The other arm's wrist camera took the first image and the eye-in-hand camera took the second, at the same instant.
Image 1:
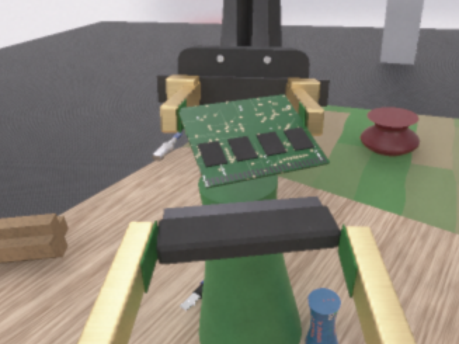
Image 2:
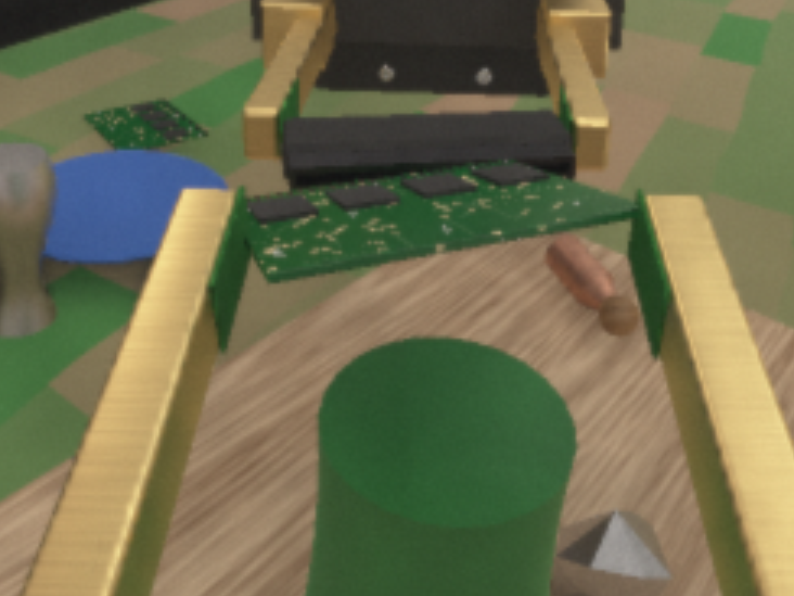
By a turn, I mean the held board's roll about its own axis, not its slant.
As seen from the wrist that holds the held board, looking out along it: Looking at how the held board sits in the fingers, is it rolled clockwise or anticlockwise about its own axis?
Anticlockwise
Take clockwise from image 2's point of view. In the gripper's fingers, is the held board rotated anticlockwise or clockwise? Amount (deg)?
Anticlockwise, 5°
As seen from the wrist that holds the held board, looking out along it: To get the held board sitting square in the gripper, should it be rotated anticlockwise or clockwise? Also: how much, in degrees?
Clockwise, 5°
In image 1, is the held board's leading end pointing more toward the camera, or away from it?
Toward
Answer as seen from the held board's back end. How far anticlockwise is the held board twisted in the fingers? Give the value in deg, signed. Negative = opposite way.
5
